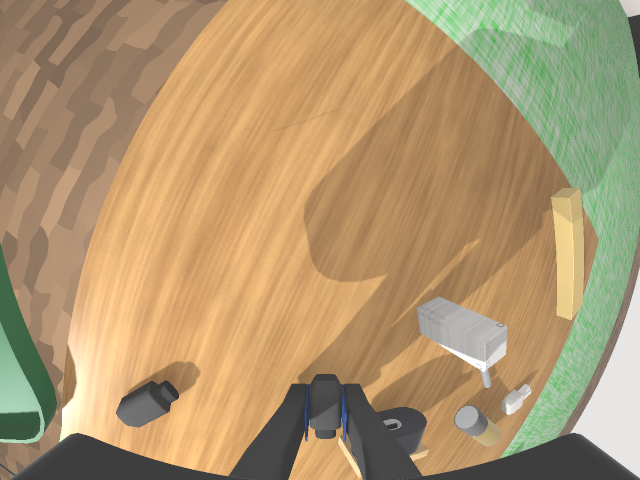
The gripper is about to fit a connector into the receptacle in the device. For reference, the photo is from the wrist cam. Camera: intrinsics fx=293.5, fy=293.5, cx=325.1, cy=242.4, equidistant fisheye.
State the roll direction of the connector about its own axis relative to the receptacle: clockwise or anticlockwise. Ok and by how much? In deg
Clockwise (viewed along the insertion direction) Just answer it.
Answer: 20° clockwise
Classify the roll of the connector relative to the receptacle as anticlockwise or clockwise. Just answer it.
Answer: clockwise
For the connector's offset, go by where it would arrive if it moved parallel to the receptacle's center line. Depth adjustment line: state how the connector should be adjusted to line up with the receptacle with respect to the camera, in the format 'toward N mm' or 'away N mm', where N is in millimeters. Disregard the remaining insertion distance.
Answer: away 20.3 mm
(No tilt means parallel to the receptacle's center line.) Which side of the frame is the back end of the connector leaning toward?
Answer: Left
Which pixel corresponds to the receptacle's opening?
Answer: (391, 424)
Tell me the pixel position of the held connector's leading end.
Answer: (325, 435)
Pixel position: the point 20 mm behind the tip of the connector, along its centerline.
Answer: (325, 403)
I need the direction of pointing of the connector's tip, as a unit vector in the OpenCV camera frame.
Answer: [0.00, 1.00, 0.00]
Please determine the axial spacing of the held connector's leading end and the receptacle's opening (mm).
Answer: 2.0
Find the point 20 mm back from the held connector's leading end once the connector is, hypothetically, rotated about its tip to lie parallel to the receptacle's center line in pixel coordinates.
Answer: (329, 406)
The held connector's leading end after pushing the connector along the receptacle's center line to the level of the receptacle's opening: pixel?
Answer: (325, 437)
